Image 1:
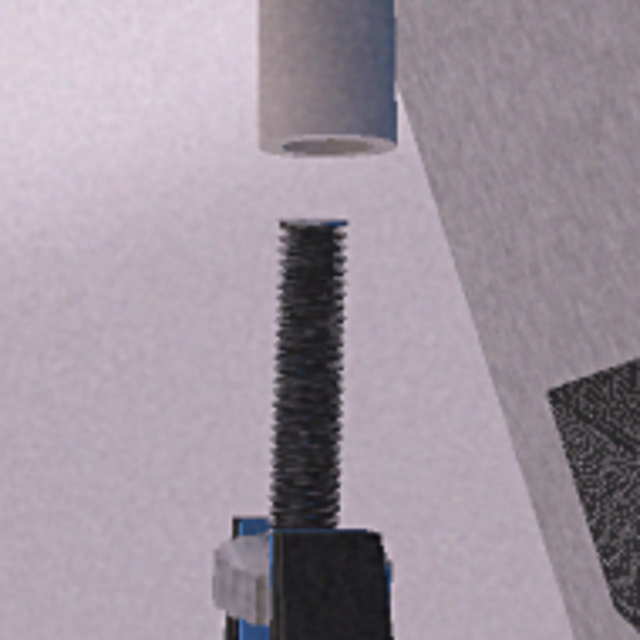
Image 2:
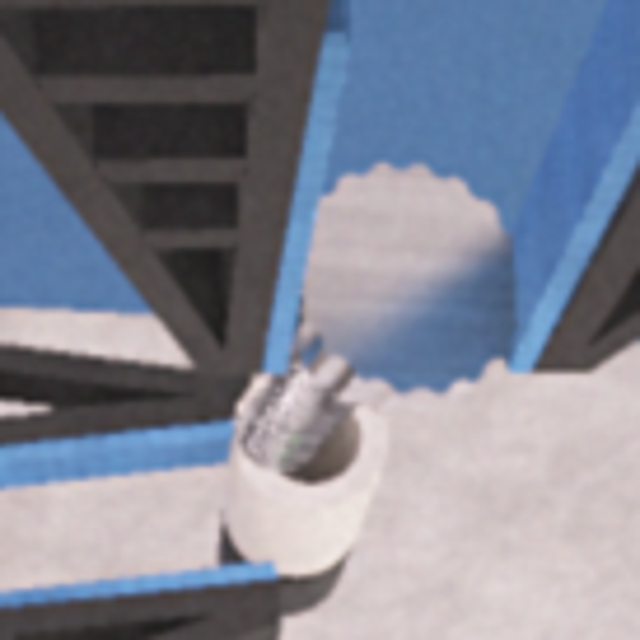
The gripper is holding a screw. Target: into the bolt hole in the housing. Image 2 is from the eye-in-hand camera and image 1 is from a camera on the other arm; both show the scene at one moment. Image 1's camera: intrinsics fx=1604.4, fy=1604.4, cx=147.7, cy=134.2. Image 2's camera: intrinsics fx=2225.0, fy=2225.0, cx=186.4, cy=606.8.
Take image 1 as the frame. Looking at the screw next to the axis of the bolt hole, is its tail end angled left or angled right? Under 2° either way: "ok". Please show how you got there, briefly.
Tip at x=313, y=218
20 mm back along its center line: x=303, y=514
If it were straight, that would be at x=316, y=523
The difference has a component of 13.2 px left
At about 15.15 px/mm, that's 13.2 / 15.15 = 0.9 mm
Its tail end leans asin(0.9 / 20) = 3° that way, so its tip points right
Answer: left
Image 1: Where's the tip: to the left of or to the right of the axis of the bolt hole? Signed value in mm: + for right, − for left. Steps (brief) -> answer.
Tip at x=313, y=218, bolt hole at x=327, y=147
Gap along the axis ≈ 5.4 mm
Pushed straight in, it lands at x=312, y=139
Its miss has a component of 14.8 px left
Scale that way ≈ 14.6 px/mm
Offset = 14.8 / 14.6 = 1.0 mm
Answer: -1.0
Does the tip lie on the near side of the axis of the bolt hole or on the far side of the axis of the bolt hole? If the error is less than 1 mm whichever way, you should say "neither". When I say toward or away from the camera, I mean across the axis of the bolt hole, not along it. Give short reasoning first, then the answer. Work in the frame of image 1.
Image 1: tip at x=313, y=218, bolt hole at x=327, y=147
Image 2: tip at x=275, y=434, bolt hole at x=310, y=436
Let g be the gap along the axis, d the offset away from image 1's camera, and s the offset to the right in image 1
s ≈ -1.0 mm
In image 1 it looks 4.8 mm out along the axis: 0.98 g + 0.18 d = 4.8
In image 2 it looks -2.1 mm across the axis (right is positive): 0.89 d - 0.45 s = -2.1
Solving: g = 5.4 mm, d = -2.9 mm
Answer: near side
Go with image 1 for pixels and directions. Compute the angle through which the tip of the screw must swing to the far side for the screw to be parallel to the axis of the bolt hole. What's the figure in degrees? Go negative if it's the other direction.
11
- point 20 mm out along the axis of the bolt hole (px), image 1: x=331, y=439
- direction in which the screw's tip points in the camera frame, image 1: [0.03, -1.00, -0.01]
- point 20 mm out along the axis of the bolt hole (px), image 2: x=338, y=324
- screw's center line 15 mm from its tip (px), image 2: x=346, y=352
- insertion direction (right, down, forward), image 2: [-0.02, 0.22, 0.97]
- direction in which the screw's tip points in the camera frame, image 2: [-0.22, 0.22, 0.95]
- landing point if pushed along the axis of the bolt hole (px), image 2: x=269, y=460
